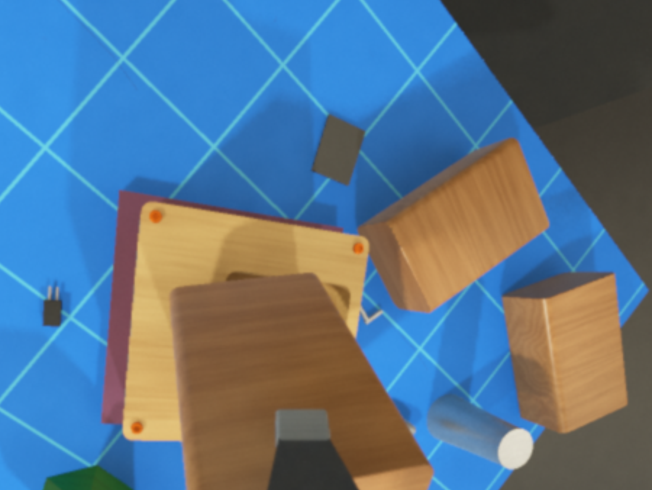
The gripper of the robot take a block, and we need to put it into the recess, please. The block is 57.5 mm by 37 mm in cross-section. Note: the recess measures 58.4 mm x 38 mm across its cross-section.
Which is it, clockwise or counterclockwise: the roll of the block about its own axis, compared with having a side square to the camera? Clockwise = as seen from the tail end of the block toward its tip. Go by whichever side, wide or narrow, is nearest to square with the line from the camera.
clockwise
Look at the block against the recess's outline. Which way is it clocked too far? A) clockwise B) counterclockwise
B
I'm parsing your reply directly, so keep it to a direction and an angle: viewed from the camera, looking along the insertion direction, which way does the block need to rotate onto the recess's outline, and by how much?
clockwise 14°
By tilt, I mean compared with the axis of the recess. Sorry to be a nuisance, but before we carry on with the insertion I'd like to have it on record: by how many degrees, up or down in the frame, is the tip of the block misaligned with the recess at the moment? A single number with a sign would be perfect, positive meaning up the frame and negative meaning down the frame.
+28°
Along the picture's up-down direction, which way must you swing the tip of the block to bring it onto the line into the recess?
Downward
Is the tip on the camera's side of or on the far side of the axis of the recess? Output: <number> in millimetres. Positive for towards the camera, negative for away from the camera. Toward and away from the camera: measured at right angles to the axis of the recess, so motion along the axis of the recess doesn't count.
+22
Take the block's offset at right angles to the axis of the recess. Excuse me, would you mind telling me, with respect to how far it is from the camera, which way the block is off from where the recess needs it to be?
Too near the camera
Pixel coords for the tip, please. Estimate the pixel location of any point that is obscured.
x=246, y=319
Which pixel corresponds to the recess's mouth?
x=286, y=321
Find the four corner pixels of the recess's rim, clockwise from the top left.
x=226, y=269, x=352, y=285, x=340, y=367, x=216, y=358
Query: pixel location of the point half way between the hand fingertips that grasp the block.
x=296, y=477
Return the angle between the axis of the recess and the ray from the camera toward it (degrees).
20°
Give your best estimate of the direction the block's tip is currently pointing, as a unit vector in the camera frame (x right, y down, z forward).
[-0.21, -0.61, 0.76]
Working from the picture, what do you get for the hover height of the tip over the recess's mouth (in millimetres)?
16 mm
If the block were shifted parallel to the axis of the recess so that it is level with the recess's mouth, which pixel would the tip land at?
x=237, y=315
